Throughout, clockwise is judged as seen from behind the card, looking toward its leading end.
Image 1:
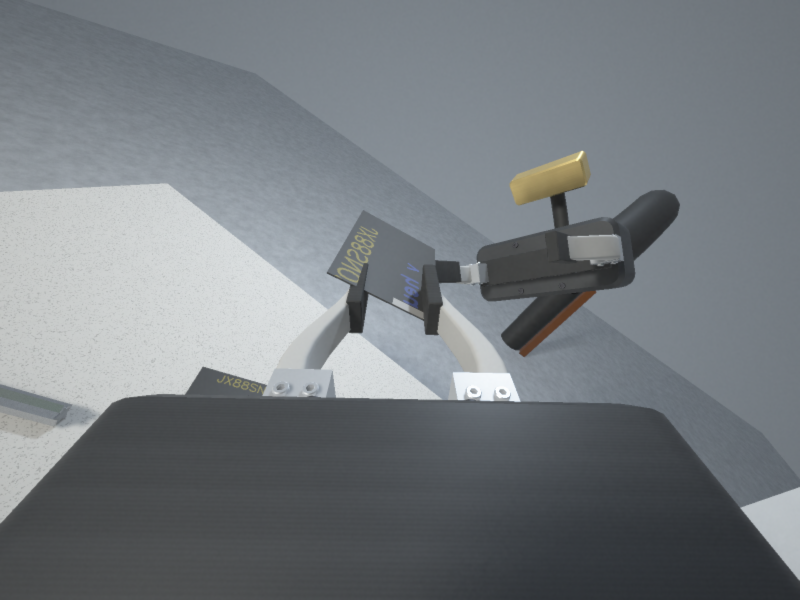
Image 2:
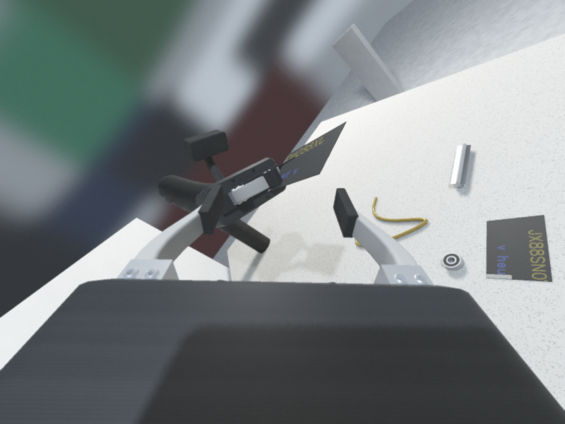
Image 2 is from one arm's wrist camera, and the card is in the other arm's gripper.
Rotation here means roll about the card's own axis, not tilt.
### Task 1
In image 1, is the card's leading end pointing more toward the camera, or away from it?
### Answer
away
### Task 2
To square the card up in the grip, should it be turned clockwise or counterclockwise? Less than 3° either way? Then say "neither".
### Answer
counterclockwise
